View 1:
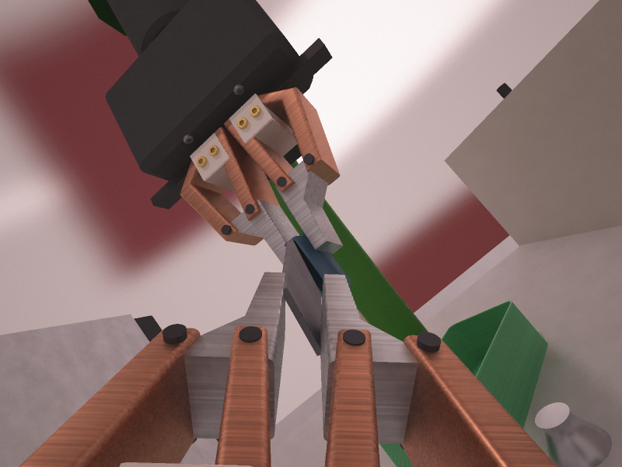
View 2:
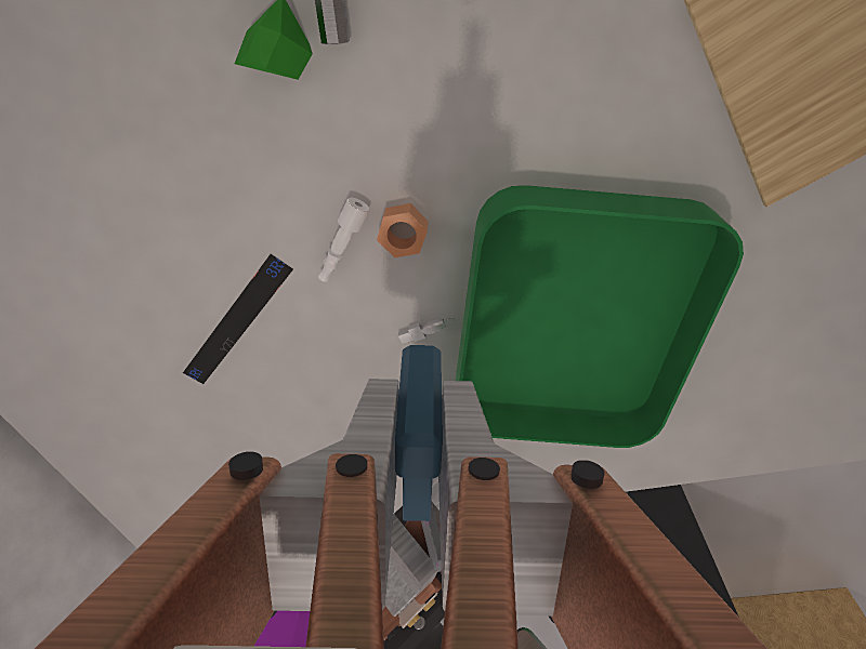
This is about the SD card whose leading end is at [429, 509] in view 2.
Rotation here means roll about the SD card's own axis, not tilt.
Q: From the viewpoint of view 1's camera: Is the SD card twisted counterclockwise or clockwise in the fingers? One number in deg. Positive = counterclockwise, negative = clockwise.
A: 26.8

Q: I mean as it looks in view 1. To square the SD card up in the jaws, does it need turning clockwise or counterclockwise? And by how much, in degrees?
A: Clockwise, 26.8°

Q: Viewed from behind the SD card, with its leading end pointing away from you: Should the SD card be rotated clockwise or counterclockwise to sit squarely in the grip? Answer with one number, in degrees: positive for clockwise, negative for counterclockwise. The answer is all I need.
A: 26.8

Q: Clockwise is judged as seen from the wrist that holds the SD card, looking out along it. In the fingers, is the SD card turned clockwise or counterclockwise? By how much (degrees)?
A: Counterclockwise, 26.8°
